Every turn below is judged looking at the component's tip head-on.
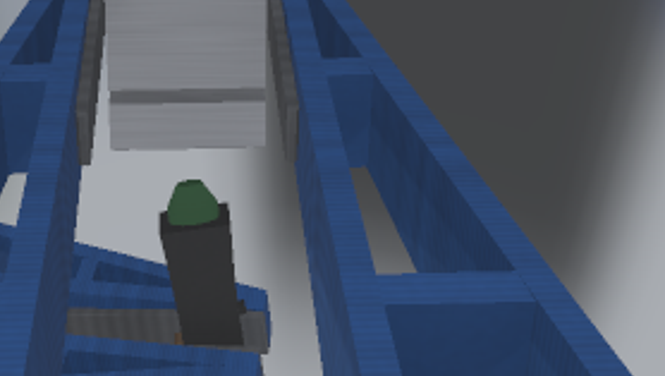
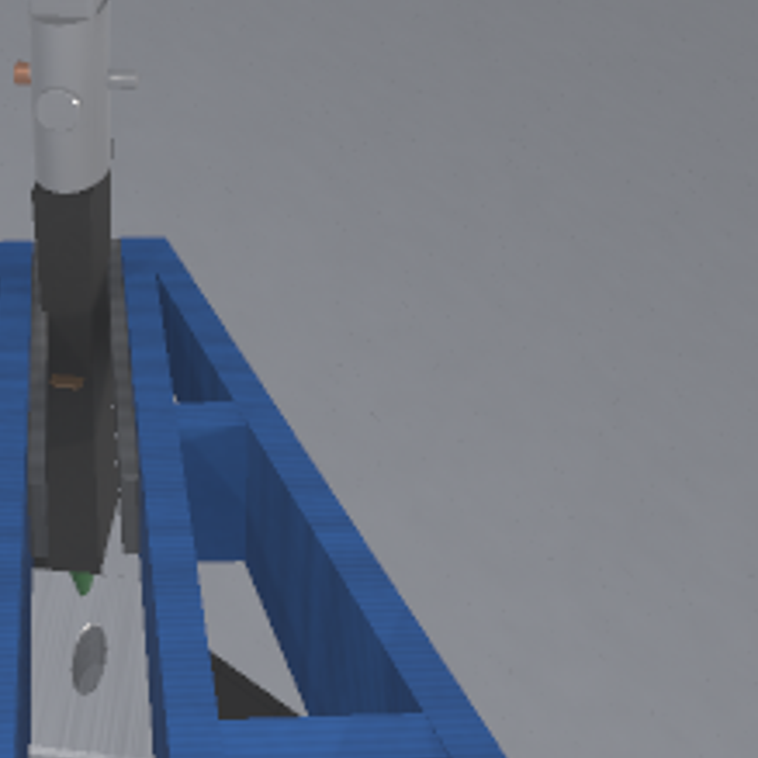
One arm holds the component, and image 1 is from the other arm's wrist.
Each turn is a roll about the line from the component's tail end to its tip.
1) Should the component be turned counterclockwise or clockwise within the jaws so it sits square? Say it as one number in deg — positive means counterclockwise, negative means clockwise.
-12
